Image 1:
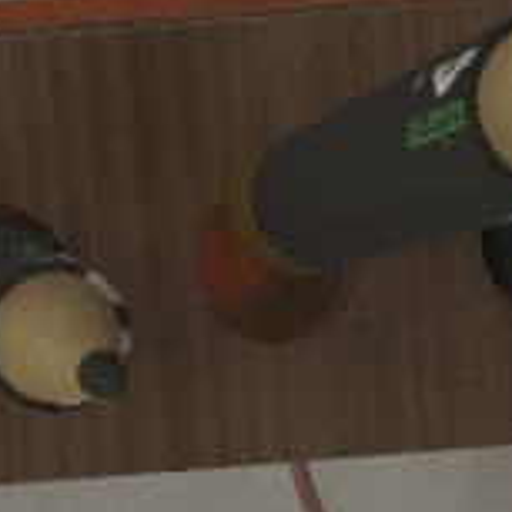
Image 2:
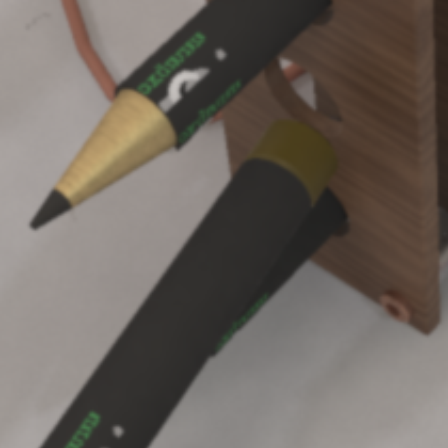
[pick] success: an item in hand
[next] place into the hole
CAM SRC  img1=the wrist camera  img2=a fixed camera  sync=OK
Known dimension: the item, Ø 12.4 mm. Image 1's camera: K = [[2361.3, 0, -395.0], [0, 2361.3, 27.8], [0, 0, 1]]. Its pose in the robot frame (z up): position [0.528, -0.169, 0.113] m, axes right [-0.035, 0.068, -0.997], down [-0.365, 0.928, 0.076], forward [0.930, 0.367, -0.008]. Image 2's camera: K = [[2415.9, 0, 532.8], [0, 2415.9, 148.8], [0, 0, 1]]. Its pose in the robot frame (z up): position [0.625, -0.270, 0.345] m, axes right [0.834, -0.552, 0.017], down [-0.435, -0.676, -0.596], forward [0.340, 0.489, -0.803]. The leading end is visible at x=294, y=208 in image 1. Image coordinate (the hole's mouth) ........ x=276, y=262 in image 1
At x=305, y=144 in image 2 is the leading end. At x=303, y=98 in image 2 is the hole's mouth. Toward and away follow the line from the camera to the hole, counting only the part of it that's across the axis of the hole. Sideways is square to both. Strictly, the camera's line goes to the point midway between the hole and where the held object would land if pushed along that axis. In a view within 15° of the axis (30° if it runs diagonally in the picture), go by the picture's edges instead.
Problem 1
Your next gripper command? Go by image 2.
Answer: Swing the item's tail end 9° up in the image and 8° farther from the camera, pivoting on its leading end. Move the item 5 mm up in the image and 3 mm farther from the camera. Then push it straight in.
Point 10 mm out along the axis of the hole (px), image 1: x=309, y=276
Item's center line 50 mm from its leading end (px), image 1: x=460, y=144
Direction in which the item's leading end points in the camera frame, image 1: [0.05, 0.17, 0.98]
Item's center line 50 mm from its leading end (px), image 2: x=134, y=390
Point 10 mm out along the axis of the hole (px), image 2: x=261, y=139
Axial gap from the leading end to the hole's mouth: 7 mm
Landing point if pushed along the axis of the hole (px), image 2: x=332, y=117
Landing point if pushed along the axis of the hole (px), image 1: x=274, y=200
